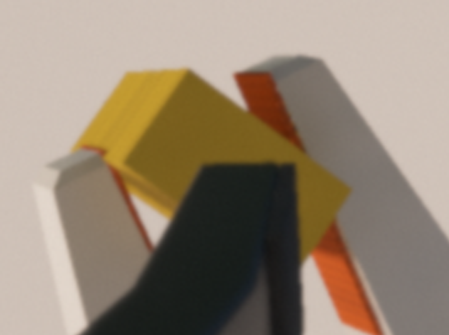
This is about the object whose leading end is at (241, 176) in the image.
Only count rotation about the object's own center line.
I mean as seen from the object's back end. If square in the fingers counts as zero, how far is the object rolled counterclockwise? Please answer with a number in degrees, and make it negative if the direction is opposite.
-29
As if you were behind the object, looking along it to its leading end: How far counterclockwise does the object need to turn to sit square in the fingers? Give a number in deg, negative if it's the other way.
29
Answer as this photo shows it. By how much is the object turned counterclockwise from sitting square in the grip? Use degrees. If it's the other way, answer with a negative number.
29
